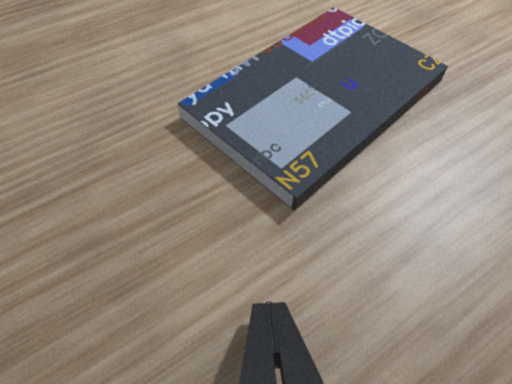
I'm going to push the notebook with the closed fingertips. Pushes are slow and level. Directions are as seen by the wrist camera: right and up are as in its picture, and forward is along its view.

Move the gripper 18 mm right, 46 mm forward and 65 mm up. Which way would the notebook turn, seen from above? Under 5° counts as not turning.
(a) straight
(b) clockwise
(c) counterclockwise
a
